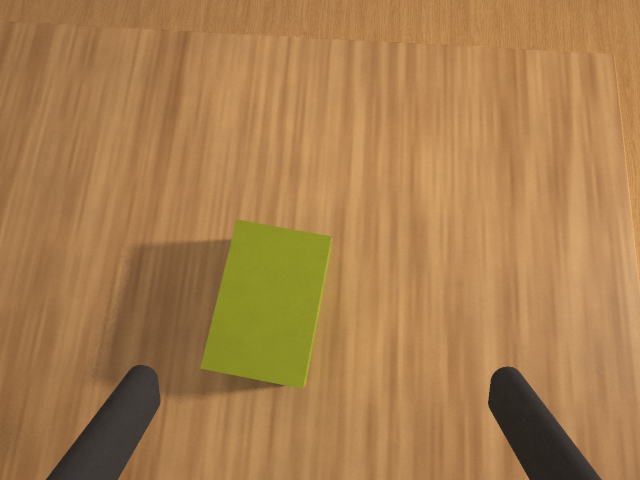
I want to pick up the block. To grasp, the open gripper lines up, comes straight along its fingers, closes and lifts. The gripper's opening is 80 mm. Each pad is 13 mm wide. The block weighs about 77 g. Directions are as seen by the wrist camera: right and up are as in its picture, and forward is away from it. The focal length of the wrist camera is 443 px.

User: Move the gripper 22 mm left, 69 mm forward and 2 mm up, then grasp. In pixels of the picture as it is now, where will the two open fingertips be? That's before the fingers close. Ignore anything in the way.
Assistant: (168, 324) and (366, 325)

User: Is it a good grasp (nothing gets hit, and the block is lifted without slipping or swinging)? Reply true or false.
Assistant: false

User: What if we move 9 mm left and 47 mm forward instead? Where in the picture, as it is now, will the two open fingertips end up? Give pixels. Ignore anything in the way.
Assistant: (183, 341) and (409, 342)

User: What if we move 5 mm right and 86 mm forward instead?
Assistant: (241, 321) and (423, 321)

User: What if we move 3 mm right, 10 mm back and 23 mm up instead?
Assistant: (160, 297) and (519, 298)

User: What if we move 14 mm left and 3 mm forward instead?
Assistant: (110, 381) and (426, 382)

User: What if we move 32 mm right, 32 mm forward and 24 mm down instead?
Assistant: (298, 428) and (550, 429)
